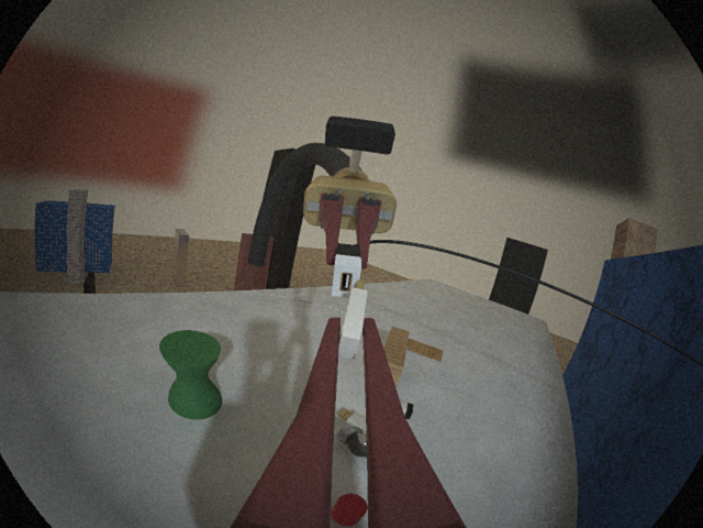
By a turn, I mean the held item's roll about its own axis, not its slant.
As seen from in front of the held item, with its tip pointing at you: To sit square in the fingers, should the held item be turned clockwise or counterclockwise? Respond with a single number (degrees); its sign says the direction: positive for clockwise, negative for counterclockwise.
+9

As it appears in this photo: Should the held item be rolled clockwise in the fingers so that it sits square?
no

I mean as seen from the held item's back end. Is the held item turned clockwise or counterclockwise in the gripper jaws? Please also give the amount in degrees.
9° clockwise
